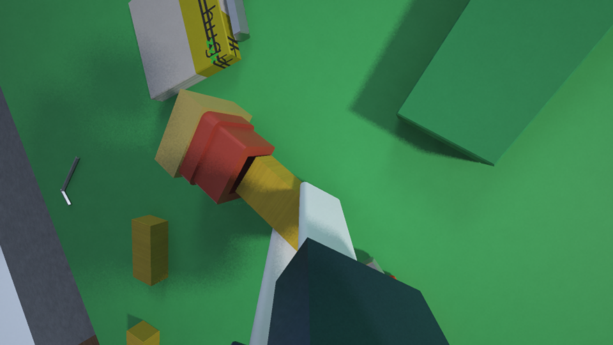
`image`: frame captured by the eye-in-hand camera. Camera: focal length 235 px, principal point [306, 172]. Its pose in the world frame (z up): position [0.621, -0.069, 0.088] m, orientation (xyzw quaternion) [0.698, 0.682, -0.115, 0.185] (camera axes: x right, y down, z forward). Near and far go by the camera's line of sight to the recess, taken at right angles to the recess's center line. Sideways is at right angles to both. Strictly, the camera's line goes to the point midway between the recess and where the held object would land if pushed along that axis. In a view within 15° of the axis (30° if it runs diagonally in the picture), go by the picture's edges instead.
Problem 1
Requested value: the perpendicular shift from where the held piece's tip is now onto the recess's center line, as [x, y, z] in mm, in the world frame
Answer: [1.3, -1.0, 2.5]
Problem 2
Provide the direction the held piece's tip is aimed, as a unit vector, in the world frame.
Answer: [-0.64, -0.77, 0.04]
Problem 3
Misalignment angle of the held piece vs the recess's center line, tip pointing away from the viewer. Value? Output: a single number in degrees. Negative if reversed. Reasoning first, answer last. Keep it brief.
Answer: If it were straight, the held piece would be seen about 64° from end-on
It's seen about 67° from end-on
Its back end leans 67 - 64 = 3° away from the viewer, so its tip points toward the viewer
Final answer: -3
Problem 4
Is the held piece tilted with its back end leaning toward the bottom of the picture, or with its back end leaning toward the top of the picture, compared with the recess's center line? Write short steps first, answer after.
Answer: Tip at [253, 172]
30 mm back along its center line: [296, 212]
If it were straight, that would be at [296, 209]
The difference has a component of 2.1 px toward the bottom of the picture
At about 2.12 px/mm, that's 2.1 / 2.12 = 1.0 mm
Its back end leans asin(1.0 / 30) = 2° that way, so its tip points toward the top of the picture
Final answer: down
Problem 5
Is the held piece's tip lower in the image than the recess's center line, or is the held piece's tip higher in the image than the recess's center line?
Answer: higher
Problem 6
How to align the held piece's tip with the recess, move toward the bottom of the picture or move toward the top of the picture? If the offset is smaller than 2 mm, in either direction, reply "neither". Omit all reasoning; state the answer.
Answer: down
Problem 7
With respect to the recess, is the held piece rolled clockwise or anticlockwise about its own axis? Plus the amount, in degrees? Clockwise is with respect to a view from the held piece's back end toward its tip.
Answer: 0°
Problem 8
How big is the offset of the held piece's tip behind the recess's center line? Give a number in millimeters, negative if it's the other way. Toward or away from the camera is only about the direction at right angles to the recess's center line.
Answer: 1.4
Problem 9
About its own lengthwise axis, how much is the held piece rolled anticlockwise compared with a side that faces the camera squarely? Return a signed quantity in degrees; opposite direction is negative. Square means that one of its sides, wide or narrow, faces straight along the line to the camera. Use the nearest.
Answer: 29
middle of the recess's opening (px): [247, 174]
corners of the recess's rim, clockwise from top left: [248, 156], [265, 155], [246, 189], [228, 194]
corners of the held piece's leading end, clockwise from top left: [255, 156], [270, 154], [251, 186], [234, 190]
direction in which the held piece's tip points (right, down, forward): [-0.74, -0.63, 0.23]
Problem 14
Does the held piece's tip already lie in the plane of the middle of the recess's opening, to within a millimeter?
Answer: yes
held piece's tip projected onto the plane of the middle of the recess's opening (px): [251, 171]
